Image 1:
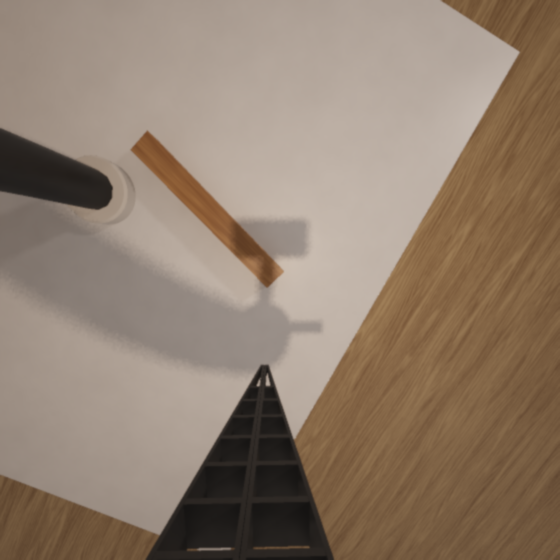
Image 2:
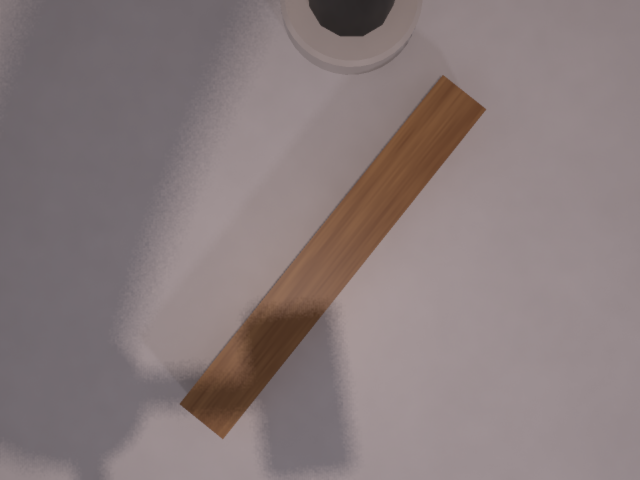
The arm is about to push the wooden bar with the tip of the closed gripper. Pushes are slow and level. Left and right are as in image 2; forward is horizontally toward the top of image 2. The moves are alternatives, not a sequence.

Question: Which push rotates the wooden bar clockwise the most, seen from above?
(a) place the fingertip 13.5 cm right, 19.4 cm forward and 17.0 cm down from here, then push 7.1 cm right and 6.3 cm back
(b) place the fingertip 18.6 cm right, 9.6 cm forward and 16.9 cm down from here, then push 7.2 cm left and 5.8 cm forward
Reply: (a)

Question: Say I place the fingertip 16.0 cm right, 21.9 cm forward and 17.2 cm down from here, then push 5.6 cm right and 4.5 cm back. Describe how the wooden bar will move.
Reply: It slides, and turns clockwise by about 15° (seen from above).

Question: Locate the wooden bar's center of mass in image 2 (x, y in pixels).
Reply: (333, 255)

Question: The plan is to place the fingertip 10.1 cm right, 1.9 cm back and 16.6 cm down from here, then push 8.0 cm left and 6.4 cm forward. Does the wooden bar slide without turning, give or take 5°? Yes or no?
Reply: No

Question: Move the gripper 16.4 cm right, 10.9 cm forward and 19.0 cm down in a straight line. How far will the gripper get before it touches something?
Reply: About 22.1 cm

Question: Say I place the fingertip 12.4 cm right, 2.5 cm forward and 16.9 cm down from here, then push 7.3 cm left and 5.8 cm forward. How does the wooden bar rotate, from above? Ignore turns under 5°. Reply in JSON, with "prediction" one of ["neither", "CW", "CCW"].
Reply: {"prediction": "CW"}
